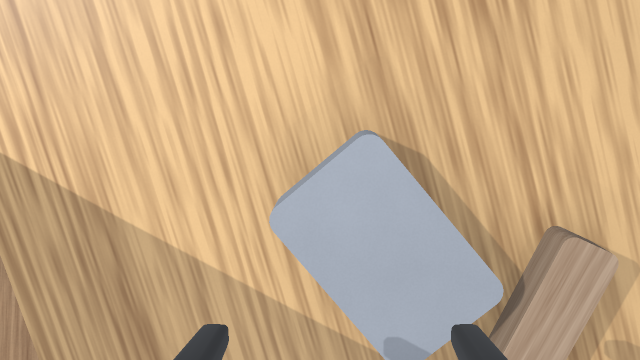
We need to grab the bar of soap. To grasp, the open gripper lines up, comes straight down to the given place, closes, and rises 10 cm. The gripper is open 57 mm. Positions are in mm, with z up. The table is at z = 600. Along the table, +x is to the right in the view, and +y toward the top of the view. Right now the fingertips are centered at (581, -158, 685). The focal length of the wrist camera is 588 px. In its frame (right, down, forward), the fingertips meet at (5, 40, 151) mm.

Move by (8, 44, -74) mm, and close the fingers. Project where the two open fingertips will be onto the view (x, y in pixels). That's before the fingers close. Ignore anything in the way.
(283, 140) and (438, 138)

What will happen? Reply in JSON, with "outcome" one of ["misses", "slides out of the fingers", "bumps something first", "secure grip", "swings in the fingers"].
{"outcome": "slides out of the fingers"}

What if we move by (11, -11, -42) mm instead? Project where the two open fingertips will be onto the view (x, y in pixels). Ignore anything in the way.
(285, 315) and (459, 315)

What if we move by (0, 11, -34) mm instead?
(247, 257) and (431, 256)
